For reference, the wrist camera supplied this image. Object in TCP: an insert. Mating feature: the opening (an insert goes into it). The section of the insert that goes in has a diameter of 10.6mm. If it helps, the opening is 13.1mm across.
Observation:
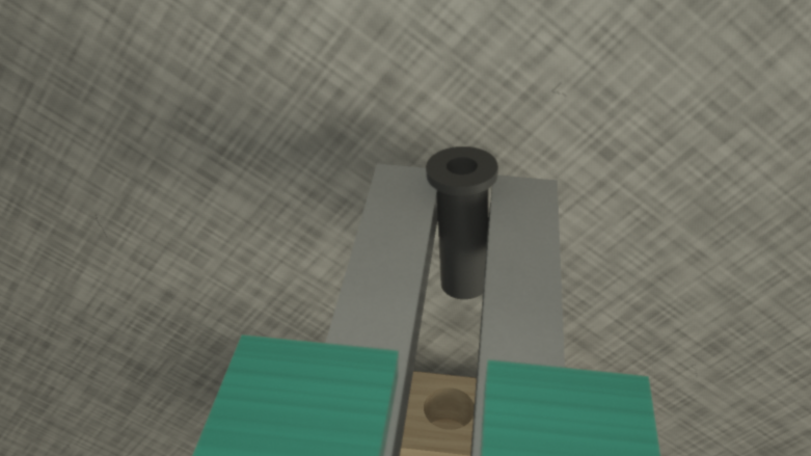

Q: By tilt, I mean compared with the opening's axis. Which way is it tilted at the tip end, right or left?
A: right
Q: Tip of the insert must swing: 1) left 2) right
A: 1
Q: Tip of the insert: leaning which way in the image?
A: Right
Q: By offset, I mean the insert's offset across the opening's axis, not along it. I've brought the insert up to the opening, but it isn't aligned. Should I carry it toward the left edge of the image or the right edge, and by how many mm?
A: The left edge, 0.8 mm
